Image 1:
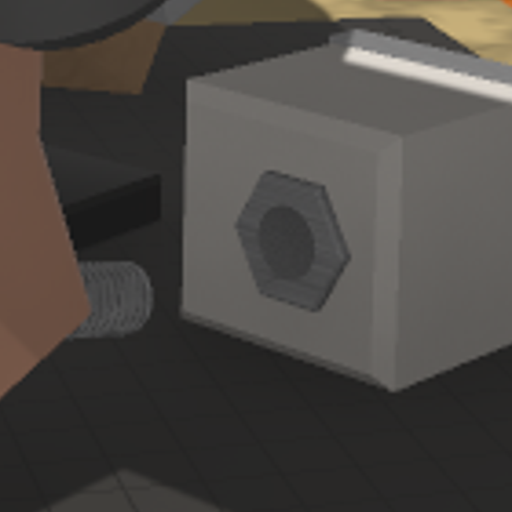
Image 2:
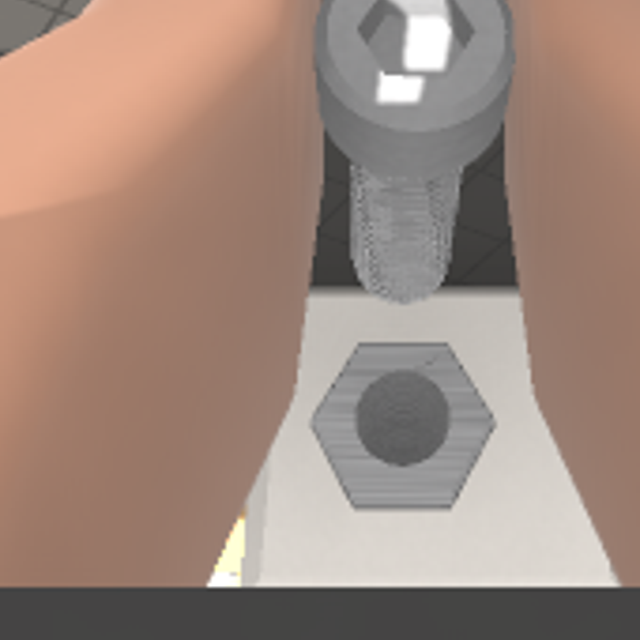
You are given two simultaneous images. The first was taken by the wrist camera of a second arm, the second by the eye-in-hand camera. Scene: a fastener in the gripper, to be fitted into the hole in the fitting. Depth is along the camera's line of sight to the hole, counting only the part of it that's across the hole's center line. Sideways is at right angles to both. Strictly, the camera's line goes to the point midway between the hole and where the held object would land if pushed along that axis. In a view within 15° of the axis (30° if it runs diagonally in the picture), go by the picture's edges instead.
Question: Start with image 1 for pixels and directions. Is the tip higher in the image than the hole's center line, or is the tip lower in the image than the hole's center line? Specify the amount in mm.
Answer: 0 mm
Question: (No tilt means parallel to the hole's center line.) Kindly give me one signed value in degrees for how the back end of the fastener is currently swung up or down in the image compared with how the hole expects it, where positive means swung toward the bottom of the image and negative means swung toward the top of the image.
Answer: -10.8°
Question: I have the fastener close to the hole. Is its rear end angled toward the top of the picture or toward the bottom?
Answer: Top
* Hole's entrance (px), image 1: (286, 242)
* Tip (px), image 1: (128, 297)
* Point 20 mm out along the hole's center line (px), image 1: (165, 282)
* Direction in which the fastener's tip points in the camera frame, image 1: [0.66, 0.13, 0.73]
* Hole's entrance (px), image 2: (402, 417)
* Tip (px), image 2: (400, 256)
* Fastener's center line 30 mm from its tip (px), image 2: (412, 77)
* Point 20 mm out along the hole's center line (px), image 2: (401, 299)
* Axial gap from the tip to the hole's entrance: 26 mm
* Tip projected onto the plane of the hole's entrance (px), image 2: (402, 413)
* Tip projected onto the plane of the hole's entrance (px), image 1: (286, 245)
